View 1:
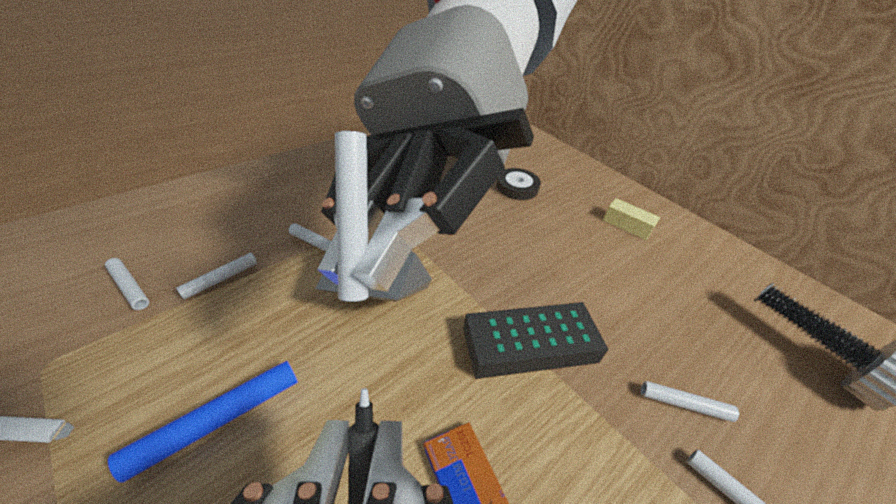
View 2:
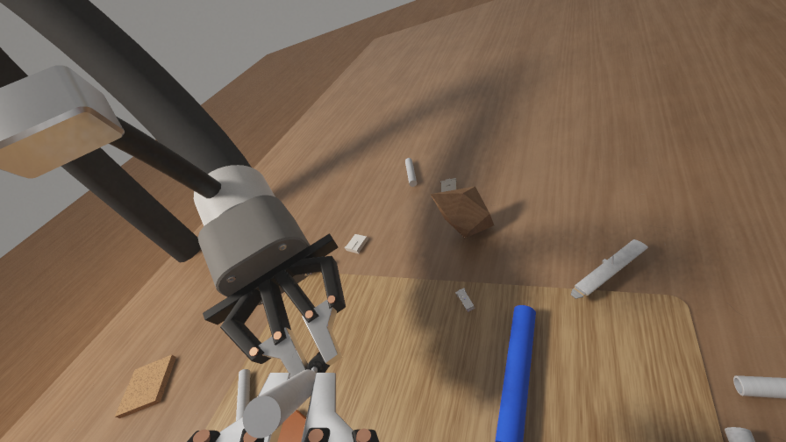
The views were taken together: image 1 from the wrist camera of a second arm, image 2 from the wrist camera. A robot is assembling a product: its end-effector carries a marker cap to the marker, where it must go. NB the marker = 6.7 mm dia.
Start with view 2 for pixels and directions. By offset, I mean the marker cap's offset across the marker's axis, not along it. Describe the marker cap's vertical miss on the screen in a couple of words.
Too far up
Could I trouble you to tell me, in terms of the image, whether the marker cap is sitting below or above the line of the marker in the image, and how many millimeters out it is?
Above, 2.1 mm
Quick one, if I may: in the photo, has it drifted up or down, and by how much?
Up, 2.1 mm
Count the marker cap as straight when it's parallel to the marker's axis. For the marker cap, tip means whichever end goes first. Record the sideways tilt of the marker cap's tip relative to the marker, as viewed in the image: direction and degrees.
Right, 2°
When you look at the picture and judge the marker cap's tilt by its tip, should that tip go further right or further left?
The tip should go further left.
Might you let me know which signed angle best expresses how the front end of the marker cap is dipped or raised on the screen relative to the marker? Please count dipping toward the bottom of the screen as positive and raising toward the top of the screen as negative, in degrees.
+3°
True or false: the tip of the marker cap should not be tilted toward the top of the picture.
False
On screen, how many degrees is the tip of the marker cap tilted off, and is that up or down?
3°, down
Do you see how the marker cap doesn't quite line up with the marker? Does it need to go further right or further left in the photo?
It needs to go further left.
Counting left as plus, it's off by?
-3.2 mm
